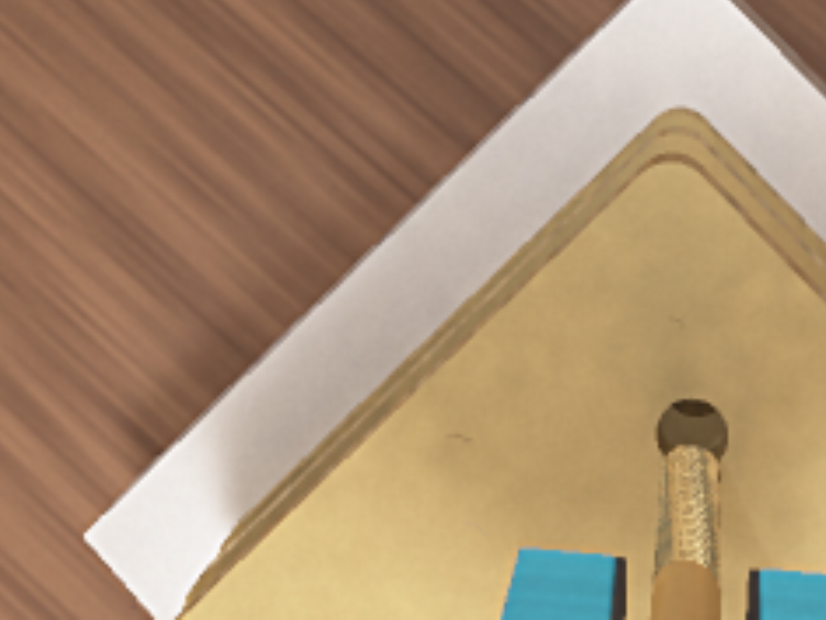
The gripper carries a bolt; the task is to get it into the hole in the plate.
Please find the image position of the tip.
[691, 472]
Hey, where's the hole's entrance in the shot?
[692, 435]
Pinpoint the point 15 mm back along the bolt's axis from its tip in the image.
[688, 546]
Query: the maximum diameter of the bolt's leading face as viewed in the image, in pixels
60
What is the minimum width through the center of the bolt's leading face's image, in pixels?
56
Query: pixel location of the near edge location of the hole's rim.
[694, 398]
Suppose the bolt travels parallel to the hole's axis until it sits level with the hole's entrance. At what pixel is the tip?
[691, 462]
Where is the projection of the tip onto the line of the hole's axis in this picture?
[691, 445]
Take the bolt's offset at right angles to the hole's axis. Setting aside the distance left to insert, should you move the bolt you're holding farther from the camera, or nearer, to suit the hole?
Nearer
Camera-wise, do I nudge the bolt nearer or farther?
nearer
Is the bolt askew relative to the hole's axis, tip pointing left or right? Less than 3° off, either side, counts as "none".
none
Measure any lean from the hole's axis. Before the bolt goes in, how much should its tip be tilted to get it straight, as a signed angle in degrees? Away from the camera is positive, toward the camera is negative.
+2.3°
